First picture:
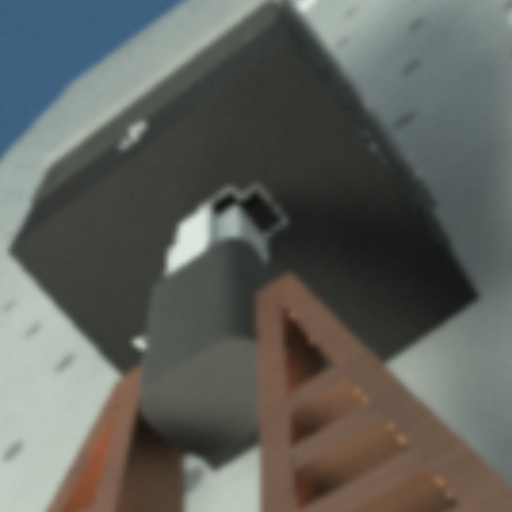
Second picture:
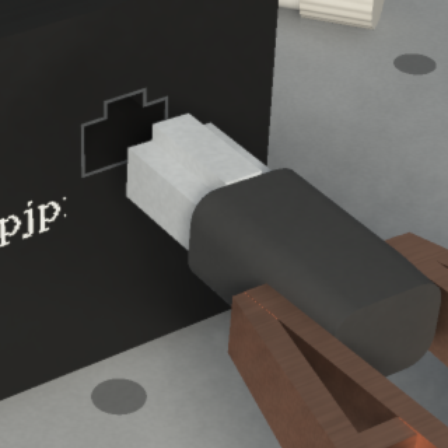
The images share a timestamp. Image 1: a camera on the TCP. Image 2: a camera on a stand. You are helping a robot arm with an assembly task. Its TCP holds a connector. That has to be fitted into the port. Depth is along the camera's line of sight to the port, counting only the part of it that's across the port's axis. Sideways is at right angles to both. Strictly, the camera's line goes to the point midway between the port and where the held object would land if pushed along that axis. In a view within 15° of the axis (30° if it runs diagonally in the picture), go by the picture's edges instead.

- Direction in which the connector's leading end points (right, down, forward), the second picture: [-0.54, -0.55, 0.64]
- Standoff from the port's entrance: 11.6 mm
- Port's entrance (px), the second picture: (124, 136)
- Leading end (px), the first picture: (217, 244)
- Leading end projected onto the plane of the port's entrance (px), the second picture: (115, 114)
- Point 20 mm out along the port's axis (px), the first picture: (242, 282)

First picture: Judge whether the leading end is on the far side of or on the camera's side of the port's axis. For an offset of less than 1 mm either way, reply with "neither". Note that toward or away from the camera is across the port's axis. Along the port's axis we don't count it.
Camera's side

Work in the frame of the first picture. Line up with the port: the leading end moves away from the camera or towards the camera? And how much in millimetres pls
Away, 2.1 mm

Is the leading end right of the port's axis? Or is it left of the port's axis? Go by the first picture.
Left

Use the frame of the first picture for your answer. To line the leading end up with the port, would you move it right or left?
Right
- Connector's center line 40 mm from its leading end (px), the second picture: (382, 336)
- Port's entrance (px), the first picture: (239, 226)
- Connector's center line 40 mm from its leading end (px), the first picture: (216, 397)
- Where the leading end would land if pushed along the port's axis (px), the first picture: (217, 214)
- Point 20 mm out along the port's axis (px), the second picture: (216, 214)
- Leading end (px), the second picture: (167, 158)
